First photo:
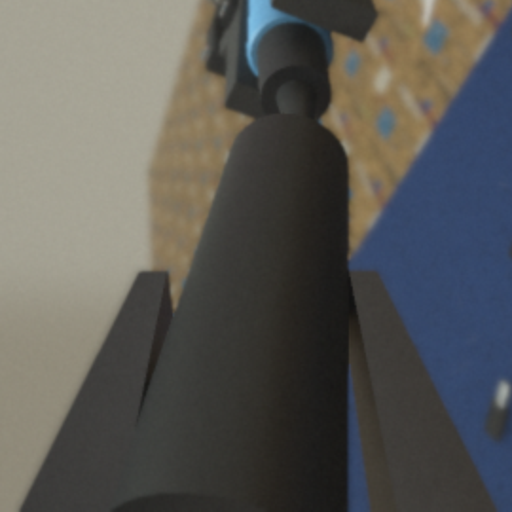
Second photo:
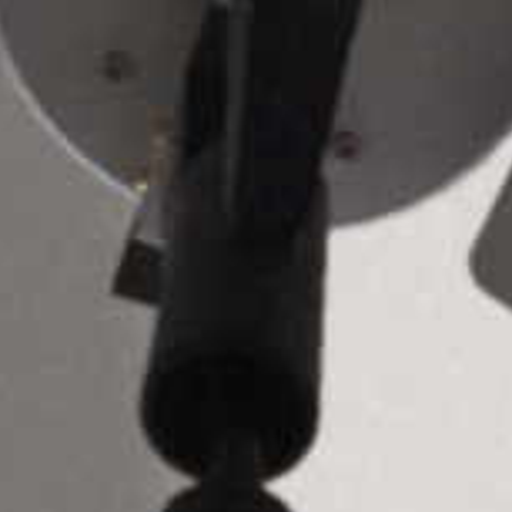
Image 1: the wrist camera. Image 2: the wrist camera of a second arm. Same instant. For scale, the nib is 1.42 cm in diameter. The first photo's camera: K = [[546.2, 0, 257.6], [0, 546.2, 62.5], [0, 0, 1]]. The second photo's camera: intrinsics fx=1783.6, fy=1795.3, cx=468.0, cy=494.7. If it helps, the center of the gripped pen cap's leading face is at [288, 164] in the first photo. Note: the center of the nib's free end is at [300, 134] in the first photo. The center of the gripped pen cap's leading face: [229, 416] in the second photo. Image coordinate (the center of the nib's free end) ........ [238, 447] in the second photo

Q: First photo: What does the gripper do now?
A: Tilt the gripped pen cap's rear end 8 degrees to the right and 3 degrees further from the camera, pivoting on its leading end. Move the gripped pen cap 2 mm to the right. Then push it straight on.
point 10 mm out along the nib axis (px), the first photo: [305, 175]
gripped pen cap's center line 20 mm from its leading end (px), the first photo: [270, 268]
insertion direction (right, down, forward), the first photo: [0.00, -0.47, 0.88]
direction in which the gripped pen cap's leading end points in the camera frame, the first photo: [0.15, -0.44, 0.89]
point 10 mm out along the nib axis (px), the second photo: [246, 379]
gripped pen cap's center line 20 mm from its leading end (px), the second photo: [242, 315]
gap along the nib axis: 7 mm
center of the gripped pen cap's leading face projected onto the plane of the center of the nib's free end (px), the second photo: [224, 461]
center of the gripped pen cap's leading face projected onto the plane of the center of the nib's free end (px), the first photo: [286, 137]

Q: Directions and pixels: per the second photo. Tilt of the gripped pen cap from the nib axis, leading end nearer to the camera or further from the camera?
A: nearer

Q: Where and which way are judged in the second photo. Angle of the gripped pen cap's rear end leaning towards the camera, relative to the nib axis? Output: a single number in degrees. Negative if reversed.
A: -9
